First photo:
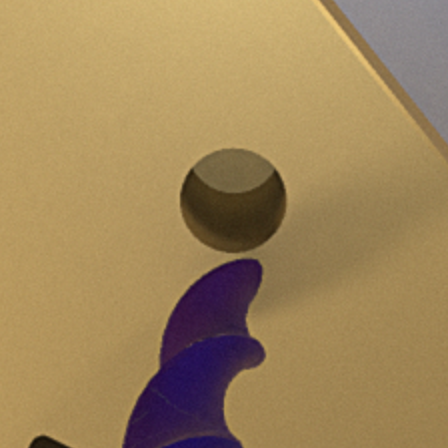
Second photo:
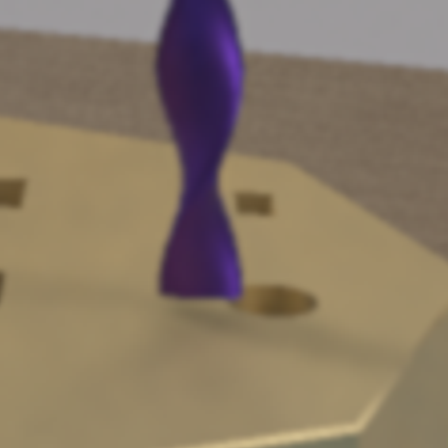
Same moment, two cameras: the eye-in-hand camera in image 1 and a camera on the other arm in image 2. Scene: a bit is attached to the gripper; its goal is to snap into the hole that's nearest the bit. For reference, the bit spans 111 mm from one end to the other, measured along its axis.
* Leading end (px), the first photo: (229, 296)
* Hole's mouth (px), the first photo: (233, 200)
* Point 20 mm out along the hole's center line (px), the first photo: (232, 250)
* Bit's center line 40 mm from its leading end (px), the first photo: (185, 440)
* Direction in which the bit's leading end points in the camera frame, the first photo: [0.08, -0.26, 0.96]
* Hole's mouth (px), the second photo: (272, 300)
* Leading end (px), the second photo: (200, 294)
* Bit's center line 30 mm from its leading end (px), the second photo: (199, 27)
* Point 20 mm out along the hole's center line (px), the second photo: (284, 132)
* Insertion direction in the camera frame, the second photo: [-0.06, 0.93, 0.37]
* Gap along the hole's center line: 2 mm
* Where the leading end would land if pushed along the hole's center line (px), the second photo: (199, 310)
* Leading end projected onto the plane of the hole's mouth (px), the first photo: (229, 291)
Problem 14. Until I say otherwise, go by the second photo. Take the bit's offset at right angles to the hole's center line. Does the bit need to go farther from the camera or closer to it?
Farther from the camera, by 5 mm.
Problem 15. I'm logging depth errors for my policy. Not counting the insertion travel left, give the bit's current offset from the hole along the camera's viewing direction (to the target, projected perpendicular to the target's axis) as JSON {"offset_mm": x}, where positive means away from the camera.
{"offset_mm": -5}
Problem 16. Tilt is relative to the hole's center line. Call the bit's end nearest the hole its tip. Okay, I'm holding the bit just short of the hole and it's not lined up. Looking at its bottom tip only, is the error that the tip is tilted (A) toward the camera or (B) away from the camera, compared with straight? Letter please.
A
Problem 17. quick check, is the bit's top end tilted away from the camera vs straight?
yes
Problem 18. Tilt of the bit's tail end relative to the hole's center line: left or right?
Left
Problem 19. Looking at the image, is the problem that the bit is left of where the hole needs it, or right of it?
It's left of it.
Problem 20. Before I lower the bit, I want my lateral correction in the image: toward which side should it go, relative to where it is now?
The right.
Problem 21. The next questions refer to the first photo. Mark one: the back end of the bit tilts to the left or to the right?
left
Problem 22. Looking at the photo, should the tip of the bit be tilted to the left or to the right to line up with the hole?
To the left.
